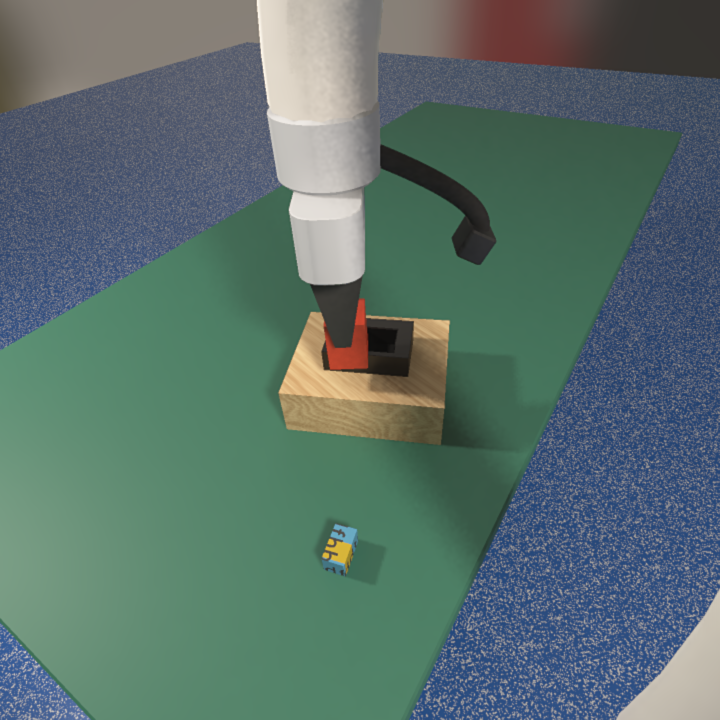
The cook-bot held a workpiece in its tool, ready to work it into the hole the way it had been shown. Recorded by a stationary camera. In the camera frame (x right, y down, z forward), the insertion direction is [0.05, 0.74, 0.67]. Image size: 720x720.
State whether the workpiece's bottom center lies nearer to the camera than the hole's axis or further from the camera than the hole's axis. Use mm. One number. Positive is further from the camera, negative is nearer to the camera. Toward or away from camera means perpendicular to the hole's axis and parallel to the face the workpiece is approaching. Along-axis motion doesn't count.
-22.2
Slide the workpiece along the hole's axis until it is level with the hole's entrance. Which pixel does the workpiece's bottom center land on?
[349, 356]
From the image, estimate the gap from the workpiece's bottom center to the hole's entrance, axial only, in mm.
1.4
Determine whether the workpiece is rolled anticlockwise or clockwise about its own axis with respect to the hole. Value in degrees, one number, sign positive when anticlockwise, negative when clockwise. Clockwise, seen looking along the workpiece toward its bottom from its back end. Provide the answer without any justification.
9
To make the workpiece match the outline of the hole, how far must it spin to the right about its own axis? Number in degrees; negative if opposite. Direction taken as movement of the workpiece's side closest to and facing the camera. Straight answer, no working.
-9
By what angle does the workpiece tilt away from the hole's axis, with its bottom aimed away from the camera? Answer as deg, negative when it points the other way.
3
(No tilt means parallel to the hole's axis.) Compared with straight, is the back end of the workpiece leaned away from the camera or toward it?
Toward the camera
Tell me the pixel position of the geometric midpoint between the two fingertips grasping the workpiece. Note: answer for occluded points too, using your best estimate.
[344, 332]
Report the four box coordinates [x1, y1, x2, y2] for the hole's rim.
[356, 326, 397, 352]
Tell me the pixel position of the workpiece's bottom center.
[349, 355]
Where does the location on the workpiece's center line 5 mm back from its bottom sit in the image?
[349, 351]
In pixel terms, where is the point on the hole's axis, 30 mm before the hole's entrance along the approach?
[376, 313]
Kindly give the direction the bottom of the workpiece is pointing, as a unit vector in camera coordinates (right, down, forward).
[0.06, 0.69, 0.72]
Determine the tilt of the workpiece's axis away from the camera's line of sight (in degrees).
45
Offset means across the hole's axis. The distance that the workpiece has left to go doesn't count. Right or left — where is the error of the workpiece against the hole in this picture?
Left
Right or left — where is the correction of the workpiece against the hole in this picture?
Right
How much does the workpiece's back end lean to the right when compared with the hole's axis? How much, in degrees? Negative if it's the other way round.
-1
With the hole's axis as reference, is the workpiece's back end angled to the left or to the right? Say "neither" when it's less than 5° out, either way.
neither
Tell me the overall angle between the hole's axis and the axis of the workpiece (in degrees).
4
